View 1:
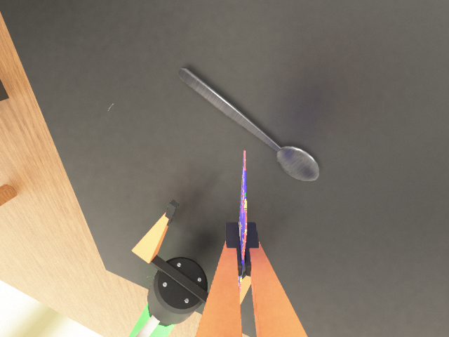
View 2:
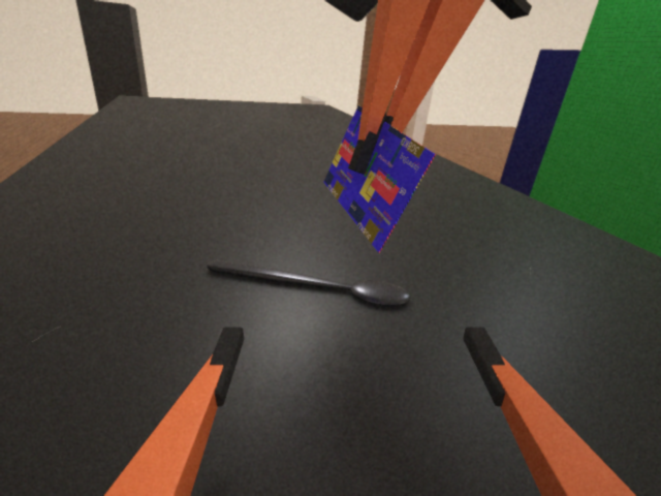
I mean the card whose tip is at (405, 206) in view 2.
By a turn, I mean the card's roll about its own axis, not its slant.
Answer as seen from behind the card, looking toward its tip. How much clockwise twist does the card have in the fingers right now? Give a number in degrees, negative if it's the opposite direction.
2.8

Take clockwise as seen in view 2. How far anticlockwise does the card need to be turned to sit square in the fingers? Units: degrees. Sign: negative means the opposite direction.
-2.8

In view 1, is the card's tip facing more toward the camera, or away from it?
away

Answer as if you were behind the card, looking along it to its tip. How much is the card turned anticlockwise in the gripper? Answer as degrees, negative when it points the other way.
-2.8

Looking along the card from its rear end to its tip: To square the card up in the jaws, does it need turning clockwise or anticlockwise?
anticlockwise
